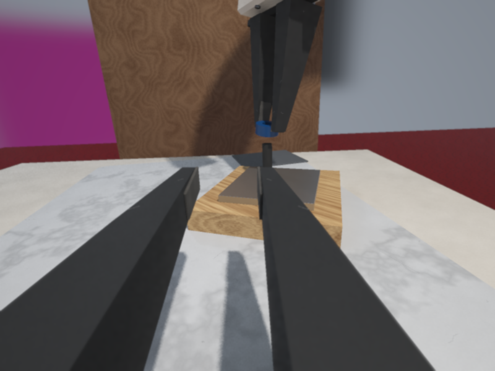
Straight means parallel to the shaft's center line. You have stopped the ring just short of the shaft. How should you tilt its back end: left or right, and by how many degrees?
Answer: Left, 6°
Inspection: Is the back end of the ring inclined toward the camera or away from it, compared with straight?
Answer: The back end is inclined 8° toward the camera.
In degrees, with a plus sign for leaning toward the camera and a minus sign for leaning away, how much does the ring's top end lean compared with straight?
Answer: +8°
